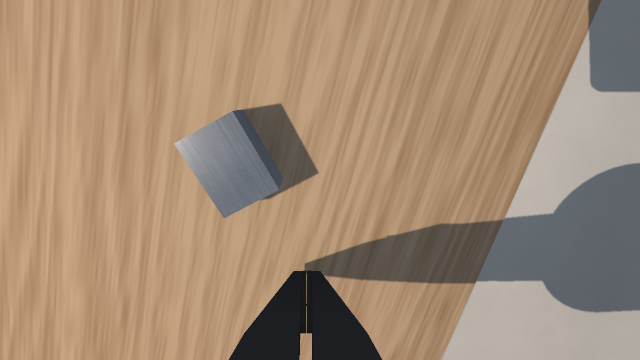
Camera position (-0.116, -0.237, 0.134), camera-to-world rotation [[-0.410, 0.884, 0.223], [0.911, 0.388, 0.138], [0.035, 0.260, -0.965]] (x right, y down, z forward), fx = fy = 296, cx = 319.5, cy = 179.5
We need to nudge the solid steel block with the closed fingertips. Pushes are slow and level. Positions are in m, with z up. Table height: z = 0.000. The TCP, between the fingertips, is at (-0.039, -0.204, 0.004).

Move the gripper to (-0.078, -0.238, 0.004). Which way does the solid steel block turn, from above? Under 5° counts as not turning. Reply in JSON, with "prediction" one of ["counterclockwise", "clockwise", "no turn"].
{"prediction": "counterclockwise"}
